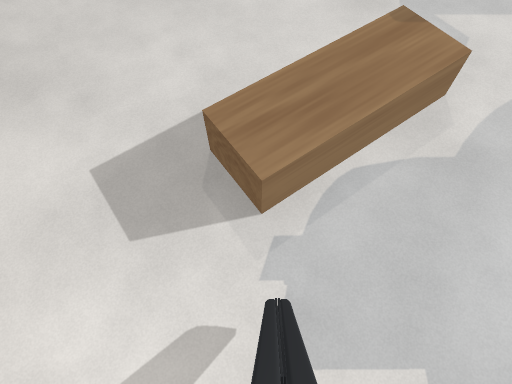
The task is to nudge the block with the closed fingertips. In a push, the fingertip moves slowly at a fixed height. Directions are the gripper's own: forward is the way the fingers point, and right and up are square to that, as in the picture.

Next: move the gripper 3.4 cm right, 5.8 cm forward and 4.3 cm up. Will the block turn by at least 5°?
No.

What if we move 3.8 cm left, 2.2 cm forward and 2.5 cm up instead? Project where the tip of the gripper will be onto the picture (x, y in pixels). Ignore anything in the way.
[160, 199]
